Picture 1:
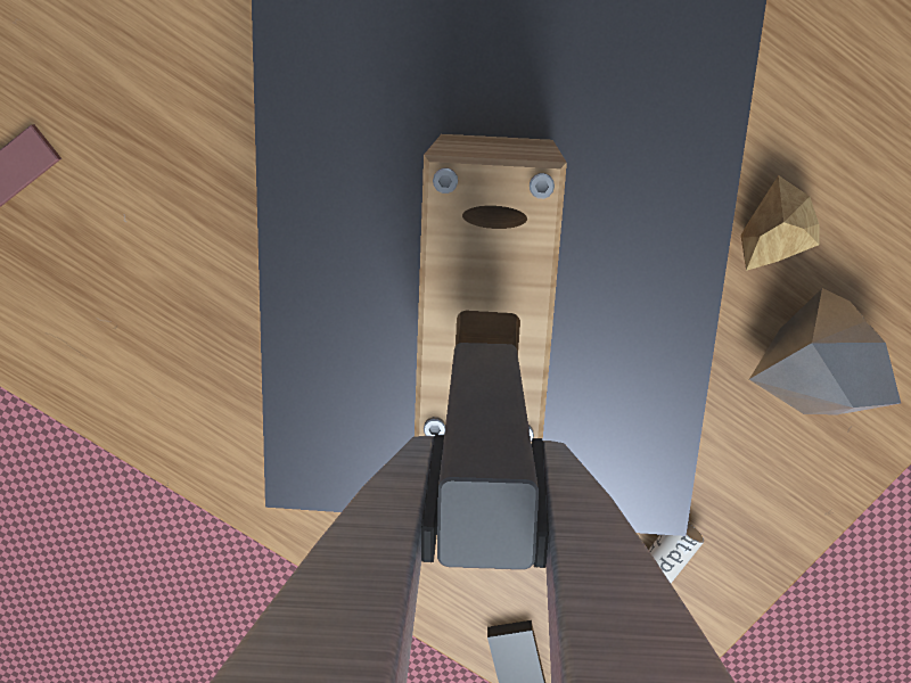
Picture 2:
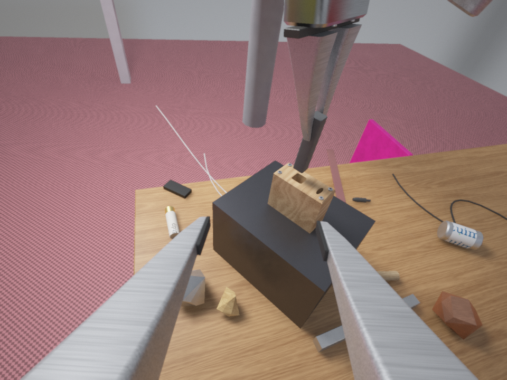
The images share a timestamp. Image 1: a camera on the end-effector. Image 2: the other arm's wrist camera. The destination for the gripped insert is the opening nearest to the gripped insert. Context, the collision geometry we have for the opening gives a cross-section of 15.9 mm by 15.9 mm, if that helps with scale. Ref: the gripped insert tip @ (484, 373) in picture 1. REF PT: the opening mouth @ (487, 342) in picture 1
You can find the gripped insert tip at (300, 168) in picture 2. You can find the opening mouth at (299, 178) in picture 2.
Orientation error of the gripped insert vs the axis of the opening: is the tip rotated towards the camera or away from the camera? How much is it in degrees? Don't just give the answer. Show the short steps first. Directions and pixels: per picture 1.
If it were straight, the gripped insert would be seen about 20° from end-on
It's seen about 17° from end-on
Its tail end leans 20 - 17 = 3° towards the camera, so its tip points away from the camera
So: 3° away

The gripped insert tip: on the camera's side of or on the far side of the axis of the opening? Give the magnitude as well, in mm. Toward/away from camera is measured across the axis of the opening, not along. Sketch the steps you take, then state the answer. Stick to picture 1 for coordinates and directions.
Picture 1: tip at (484, 373), opening at (487, 342)
Picture 2: tip at (300, 168), opening at (299, 178)
Let g be the gap along the axis, d the offset away from picture 1's camera, and s the offset to the right in picture 1
s ≈ -0.1 mm
In picture 1 it looks 7.3 mm out along the axis: 0.31 g + 0.95 d = 7.3
In picture 2 it looks 12.6 mm out along the axis: 0.77 g + 0.26 d - 0.59 s = 12.6
Solving: g = 15.4 mm, d = 2.7 mm
So: 2.7 mm to the far side

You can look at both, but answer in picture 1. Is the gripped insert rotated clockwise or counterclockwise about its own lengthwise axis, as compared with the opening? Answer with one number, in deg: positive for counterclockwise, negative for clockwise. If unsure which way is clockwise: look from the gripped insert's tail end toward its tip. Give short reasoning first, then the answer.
Across its tip, its midline runs from (455, 372) to (514, 374)
Matched to the opening, that would run from (455, 371) to (514, 374)
So it's rolled about 1° counterclockwise
So: 1

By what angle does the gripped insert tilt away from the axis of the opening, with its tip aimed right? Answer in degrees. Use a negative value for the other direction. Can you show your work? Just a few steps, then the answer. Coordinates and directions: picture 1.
Tip at (484, 373)
50 mm back along its center line: (486, 456)
If it were straight, that would be at (479, 471)
The difference has a component of 6.2 px right
At about 5.63 px/mm, that's 6.2 / 5.63 = 1.1 mm
Its tail end leans asin(1.1 / 50) = 1° that way, so its tip points left
So: -1
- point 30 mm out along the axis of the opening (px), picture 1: (484, 385)
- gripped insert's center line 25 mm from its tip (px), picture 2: (305, 153)
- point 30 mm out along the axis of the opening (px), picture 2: (304, 160)
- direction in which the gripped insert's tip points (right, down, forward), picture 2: [-0.13, 0.67, 0.73]
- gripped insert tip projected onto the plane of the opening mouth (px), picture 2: (297, 177)
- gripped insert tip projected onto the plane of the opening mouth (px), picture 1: (486, 351)

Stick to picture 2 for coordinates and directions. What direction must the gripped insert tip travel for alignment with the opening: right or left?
right

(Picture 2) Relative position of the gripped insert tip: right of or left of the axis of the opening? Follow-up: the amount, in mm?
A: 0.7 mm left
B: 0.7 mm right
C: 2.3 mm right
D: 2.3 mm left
D

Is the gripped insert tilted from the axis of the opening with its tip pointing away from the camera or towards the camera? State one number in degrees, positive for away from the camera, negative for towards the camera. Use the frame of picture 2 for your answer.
3

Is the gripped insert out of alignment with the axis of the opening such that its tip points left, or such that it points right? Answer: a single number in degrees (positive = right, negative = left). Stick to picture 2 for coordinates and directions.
-3

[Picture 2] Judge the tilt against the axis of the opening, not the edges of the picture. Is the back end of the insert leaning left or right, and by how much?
Right, 3°
